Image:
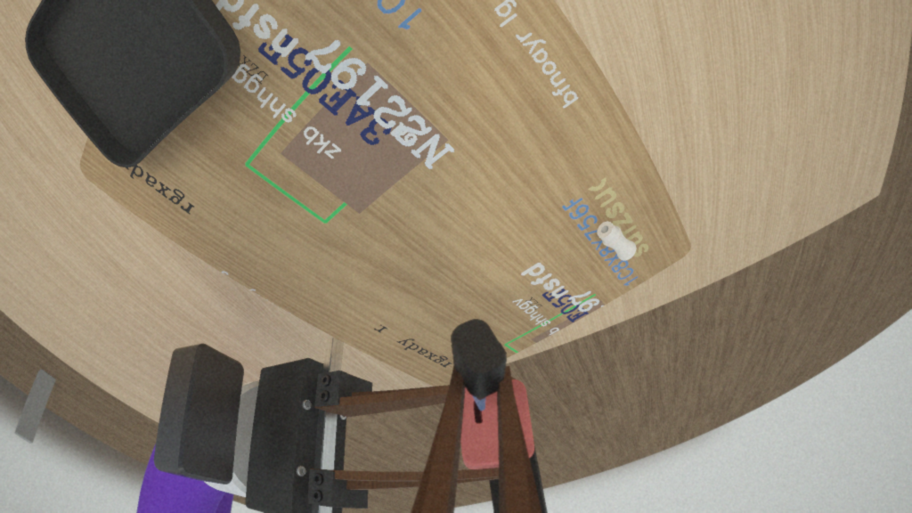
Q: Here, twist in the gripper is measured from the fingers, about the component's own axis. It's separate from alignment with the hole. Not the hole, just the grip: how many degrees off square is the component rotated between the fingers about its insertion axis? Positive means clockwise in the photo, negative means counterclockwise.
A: -29°
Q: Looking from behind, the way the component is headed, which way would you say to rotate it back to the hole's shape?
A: Clockwise.
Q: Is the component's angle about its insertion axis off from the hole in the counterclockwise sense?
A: Yes.
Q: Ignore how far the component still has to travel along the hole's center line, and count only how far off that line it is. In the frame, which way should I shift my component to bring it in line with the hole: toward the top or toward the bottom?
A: bottom
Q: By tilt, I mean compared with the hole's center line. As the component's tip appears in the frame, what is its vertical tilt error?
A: Tip tilted down
